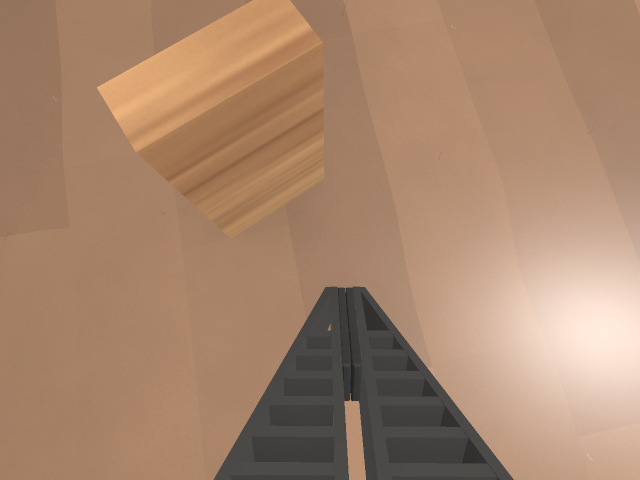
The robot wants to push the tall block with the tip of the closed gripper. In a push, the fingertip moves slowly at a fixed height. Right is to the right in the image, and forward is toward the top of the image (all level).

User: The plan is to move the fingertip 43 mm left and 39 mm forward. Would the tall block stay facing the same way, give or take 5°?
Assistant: No
